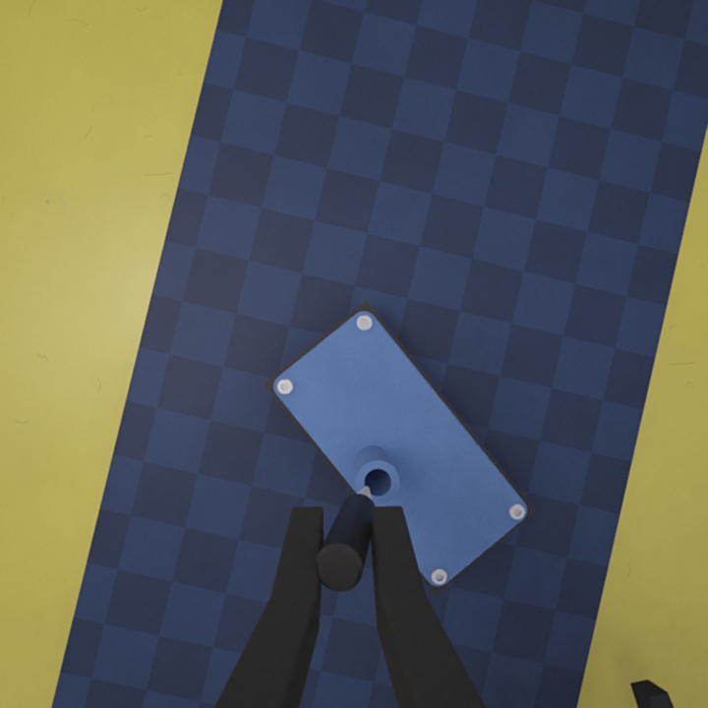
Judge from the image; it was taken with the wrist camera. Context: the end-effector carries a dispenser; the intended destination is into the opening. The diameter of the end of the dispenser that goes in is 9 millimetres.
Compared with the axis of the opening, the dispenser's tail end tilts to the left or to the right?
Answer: left

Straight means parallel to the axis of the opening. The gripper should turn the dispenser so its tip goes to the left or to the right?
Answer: So the tip goes to the left.

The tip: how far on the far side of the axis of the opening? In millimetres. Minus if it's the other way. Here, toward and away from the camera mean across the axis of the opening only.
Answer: -1.4

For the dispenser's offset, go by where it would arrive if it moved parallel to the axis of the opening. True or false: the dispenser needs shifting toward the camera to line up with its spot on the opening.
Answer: False

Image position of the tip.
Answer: (366, 488)

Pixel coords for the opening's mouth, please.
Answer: (377, 482)

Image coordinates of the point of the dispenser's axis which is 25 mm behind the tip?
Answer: (357, 514)

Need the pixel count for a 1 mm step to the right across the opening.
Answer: 2.6

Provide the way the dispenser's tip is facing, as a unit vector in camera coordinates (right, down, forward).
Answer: [0.14, 0.01, 0.99]

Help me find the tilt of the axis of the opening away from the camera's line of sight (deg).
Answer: 17°

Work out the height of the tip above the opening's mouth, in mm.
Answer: 8.8 mm

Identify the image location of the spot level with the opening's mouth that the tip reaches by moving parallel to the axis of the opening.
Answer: (365, 481)
